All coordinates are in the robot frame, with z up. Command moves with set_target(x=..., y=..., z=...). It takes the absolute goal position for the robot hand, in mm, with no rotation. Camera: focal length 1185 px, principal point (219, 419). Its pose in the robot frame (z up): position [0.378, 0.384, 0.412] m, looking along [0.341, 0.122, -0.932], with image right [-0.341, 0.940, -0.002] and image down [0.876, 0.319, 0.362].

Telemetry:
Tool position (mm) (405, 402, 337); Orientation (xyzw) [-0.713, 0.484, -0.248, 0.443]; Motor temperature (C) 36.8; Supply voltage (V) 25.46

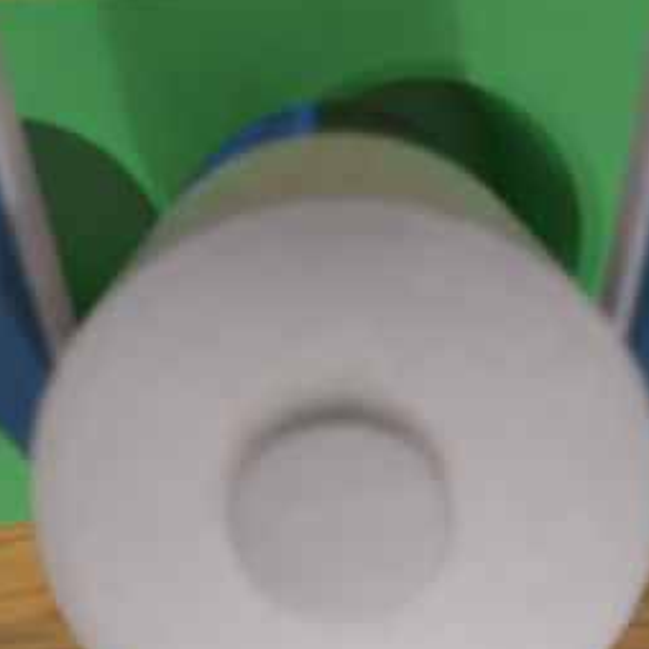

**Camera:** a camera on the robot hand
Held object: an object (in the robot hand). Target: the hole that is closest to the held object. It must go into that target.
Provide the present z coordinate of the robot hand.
337
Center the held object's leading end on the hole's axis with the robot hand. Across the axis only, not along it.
set_target(x=401, y=411, z=337)
